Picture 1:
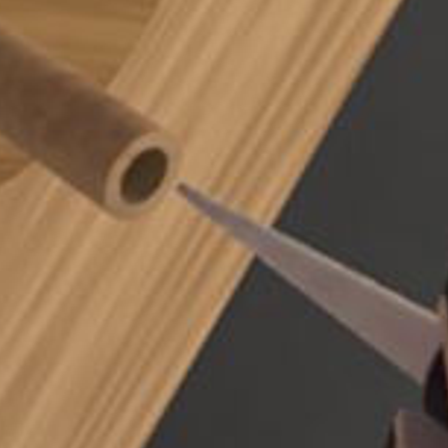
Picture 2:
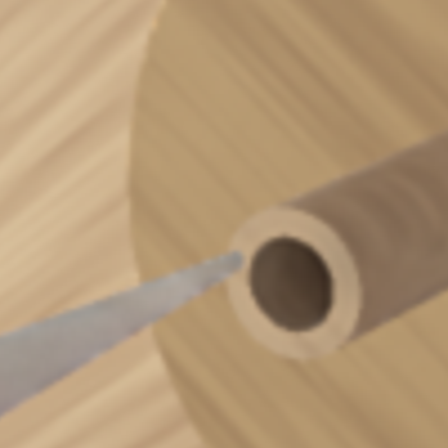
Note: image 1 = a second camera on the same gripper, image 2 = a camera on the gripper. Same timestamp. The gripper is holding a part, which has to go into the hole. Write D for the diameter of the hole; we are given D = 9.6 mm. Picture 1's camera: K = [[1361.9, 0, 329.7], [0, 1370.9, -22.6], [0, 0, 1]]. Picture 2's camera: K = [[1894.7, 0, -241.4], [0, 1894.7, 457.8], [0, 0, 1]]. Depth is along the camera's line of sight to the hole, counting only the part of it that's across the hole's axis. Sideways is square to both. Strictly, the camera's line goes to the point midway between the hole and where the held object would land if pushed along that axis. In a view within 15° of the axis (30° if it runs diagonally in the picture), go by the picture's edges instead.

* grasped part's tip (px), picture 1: (180, 187)
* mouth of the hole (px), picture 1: (144, 176)
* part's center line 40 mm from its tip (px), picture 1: (383, 319)
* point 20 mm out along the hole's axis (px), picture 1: (237, 240)
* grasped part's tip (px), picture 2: (237, 260)
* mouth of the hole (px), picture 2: (290, 284)
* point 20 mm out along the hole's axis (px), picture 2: (159, 348)
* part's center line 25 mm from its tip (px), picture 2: (62, 344)
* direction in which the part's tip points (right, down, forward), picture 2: [0.75, -0.35, 0.56]
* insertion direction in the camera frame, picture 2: [0.75, -0.34, 0.57]
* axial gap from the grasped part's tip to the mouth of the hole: 4 mm
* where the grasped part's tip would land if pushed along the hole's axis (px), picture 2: (259, 249)
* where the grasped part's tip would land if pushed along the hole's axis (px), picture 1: (164, 176)
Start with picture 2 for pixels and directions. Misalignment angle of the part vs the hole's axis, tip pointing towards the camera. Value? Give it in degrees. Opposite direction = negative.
1
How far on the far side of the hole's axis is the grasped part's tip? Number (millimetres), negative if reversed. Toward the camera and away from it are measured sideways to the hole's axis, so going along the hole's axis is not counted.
2
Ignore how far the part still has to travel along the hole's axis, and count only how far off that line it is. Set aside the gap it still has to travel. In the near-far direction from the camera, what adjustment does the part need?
Move it nearer the camera.
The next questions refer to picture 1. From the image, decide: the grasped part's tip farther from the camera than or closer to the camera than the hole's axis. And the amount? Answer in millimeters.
farther, 4 mm
